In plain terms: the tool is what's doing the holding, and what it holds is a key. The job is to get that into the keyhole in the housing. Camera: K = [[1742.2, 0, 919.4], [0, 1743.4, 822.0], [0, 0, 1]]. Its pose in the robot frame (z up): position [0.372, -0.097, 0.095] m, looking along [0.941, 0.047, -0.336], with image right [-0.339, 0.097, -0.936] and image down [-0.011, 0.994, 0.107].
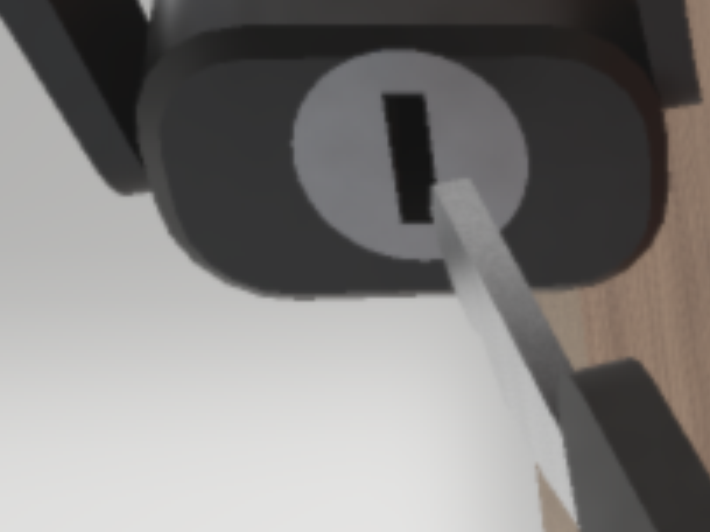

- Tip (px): [452, 224]
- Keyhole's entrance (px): [412, 159]
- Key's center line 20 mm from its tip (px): [543, 401]
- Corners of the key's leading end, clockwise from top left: [430, 208], [465, 201], [473, 240], [439, 247]
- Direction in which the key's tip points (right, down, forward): [-0.41, -0.69, 0.59]
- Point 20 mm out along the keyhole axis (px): [418, 342]
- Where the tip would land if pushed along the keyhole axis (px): [448, 145]
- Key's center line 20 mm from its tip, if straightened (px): [464, 426]
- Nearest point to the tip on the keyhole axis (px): [415, 239]
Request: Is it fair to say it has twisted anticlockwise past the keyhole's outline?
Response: Yes
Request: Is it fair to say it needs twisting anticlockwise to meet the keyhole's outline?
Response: No
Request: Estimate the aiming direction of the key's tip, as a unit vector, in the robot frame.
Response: [0.71, -0.70, 0.11]
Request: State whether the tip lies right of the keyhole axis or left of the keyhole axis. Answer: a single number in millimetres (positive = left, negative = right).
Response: -2.3
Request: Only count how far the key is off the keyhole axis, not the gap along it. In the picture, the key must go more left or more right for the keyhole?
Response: More left
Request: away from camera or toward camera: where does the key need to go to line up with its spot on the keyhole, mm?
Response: away from camera, 1.2 mm
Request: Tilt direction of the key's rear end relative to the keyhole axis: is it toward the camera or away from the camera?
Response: Toward
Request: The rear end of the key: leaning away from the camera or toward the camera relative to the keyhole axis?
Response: Toward
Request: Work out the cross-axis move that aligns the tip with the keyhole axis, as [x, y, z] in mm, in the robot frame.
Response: [1.1, 0.6, 2.2]
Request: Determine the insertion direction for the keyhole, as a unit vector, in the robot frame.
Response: [0.65, -0.75, -0.10]
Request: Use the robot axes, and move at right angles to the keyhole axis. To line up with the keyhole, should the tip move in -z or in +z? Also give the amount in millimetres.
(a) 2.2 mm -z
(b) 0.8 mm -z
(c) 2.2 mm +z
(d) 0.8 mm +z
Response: c
